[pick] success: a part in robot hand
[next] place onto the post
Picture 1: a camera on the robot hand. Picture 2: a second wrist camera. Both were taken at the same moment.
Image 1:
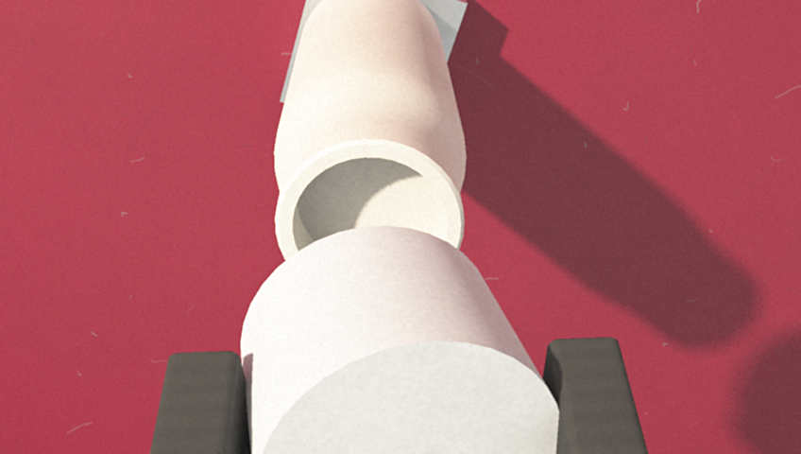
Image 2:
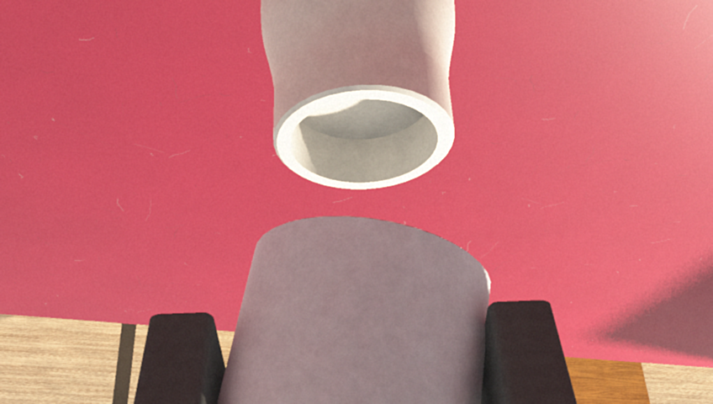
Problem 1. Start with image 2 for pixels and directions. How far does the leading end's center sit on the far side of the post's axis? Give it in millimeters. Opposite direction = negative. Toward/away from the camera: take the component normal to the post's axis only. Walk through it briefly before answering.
Image 2: leading end at [371, 272], post at [364, 144]
Image 1: leading end at [370, 338], post at [370, 228]
Let g be the gap along the axis, d the offset away from image 2's camera, and s the offset to the right in image 2
s ≈ 0.1 mm
In image 2 it looks 18.0 mm out along the axis: 0.83 g + 0.56 d = 18.0
In image 1 it looks 14.3 mm out along the axis: 0.48 g - 0.87 d + 0.07 s = 14.3
Solving: g = 23.9 mm, d = -3.3 mm
=> -3.3
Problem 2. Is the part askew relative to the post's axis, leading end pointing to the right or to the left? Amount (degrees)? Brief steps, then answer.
Leading end at [371, 272]
10 mm back along its center line: [360, 340]
If it were straight, that would be at [374, 341]
The difference has a component of 14.3 px to the left
At about 7.45 px/mm, that's 14.3 / 7.45 = 1.9 mm
Its back end leans asin(1.9 / 10) = 11° that way, so its leading end points to the right
=> 11° right
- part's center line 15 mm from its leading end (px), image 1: [394, 412]
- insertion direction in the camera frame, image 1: [-0.03, -0.48, 0.88]
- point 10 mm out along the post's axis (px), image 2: [366, 198]
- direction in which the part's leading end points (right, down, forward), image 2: [0.16, -0.86, 0.48]
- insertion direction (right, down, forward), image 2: [-0.04, -0.87, 0.50]
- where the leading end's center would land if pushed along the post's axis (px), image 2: [364, 132]
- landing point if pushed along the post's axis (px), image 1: [370, 246]
